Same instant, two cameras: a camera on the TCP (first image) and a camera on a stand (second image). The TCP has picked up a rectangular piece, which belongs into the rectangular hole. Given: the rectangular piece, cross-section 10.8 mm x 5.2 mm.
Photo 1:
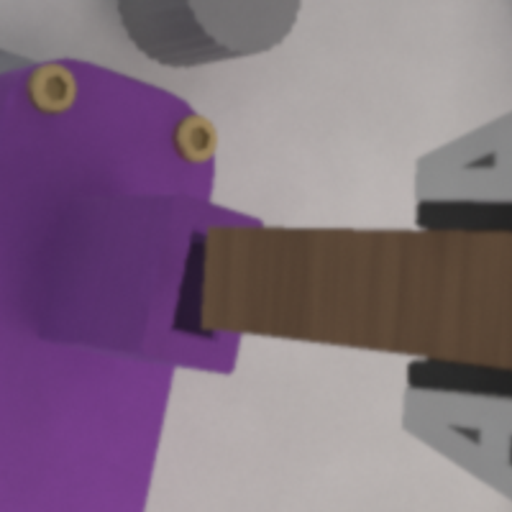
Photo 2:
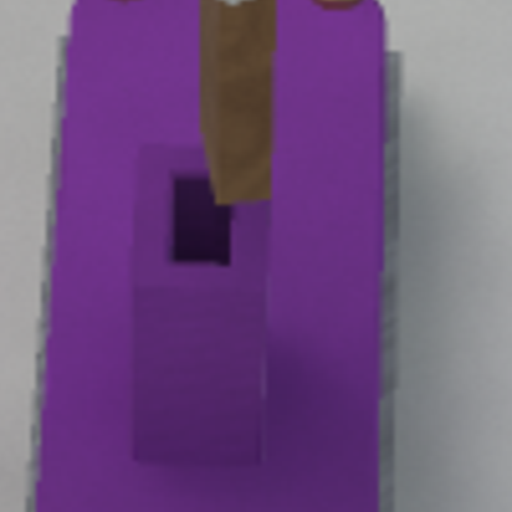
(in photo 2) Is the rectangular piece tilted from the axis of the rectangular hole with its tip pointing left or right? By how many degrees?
0 degrees

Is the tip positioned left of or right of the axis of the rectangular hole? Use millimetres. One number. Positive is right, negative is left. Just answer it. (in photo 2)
3

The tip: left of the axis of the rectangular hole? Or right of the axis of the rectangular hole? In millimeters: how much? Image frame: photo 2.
Right, 3 mm

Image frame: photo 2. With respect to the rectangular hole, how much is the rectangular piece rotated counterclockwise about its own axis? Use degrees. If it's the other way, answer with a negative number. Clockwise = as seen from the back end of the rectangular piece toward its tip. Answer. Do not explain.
11

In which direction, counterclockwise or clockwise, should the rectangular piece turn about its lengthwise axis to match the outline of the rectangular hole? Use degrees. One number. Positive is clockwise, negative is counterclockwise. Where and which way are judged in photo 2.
11

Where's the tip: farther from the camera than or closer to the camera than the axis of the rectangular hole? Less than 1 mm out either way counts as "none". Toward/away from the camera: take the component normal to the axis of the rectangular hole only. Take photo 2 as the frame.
none
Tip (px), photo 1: (223, 278)
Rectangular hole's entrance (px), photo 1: (204, 285)
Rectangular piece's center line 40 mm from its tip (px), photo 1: (498, 299)
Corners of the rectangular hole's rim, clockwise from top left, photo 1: (194, 230), (234, 242), (214, 339), (173, 328)
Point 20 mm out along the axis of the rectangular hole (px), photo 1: (316, 291)
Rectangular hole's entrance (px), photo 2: (201, 216)
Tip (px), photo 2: (234, 163)
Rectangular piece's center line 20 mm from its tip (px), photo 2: (237, 7)
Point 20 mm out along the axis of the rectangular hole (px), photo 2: (203, 66)
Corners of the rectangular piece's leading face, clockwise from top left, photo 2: (198, 125), (252, 120), (271, 202), (216, 207)
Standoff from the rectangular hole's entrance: 8 mm
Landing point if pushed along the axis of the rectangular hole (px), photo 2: (233, 220)
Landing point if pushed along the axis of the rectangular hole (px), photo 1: (183, 276)

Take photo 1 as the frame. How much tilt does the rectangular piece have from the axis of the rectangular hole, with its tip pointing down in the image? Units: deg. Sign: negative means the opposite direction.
-1

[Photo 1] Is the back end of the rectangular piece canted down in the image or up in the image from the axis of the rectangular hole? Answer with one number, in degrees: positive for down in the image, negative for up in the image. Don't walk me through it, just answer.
1
